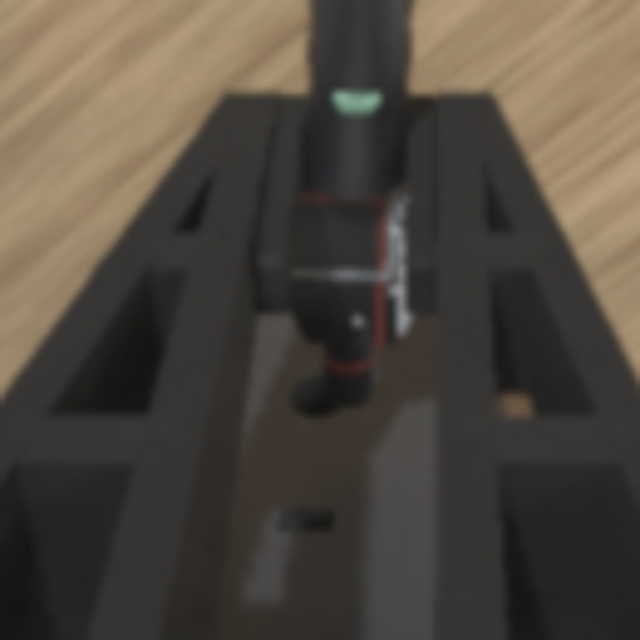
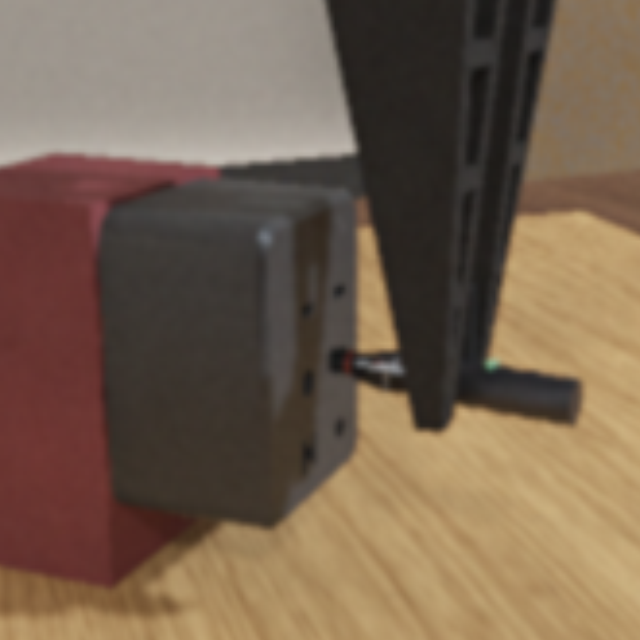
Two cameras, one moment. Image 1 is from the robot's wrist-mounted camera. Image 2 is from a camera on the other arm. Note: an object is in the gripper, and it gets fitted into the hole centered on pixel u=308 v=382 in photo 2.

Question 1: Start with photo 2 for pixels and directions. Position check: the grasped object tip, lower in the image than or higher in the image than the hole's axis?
higher
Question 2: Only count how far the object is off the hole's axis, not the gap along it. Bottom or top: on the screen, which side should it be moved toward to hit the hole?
bottom
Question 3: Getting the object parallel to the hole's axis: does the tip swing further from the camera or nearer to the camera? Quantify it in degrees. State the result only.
nearer, 1.8°
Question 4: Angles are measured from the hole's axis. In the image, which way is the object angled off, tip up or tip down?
Tip up
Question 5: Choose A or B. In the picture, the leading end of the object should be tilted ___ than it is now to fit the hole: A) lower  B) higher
A
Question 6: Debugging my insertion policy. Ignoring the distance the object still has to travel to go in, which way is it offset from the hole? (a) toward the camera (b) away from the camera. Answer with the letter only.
a
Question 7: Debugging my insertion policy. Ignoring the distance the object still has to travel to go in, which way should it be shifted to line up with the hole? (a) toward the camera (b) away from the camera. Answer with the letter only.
b
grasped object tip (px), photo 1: (348, 390)
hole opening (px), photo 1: (318, 395)
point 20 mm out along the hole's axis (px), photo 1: (313, 193)
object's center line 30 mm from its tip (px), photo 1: (359, 53)
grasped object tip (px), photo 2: (332, 359)
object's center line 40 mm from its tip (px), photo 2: (559, 399)
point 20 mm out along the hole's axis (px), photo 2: (416, 397)
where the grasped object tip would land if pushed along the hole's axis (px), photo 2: (300, 355)
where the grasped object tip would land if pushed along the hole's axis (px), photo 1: (349, 449)
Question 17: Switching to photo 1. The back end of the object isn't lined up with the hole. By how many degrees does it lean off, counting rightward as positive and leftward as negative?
+2.7°
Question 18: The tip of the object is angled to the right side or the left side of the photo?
It is angled to the left side.
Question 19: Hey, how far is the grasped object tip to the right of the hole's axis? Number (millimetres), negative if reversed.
2.4
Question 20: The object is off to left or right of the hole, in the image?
Right
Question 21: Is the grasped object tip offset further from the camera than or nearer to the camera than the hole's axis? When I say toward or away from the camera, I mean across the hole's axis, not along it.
nearer
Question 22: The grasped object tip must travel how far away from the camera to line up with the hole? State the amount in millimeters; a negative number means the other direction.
6.1
